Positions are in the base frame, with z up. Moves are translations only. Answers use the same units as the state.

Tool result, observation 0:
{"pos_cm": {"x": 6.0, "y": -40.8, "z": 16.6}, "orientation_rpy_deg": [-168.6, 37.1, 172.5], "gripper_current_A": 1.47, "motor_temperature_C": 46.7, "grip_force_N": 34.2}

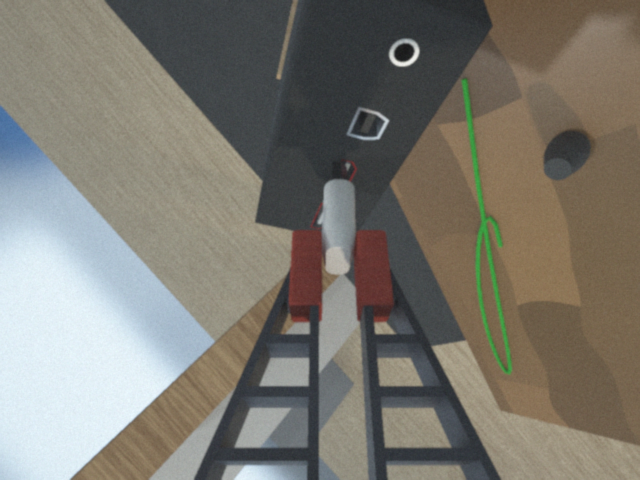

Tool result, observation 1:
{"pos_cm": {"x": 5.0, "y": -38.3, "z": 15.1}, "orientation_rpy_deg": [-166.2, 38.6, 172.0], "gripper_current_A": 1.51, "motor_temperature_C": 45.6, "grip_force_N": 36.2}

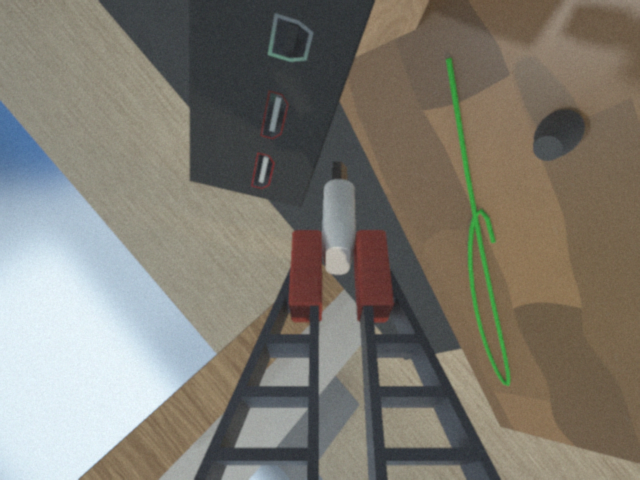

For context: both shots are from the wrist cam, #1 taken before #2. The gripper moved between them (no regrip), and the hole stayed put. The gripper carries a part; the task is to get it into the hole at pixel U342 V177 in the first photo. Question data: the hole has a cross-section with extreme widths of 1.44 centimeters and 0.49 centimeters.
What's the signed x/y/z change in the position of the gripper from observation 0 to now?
{"x": -1.0, "y": 2.5, "z": -1.5}

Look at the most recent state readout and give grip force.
36.2 N
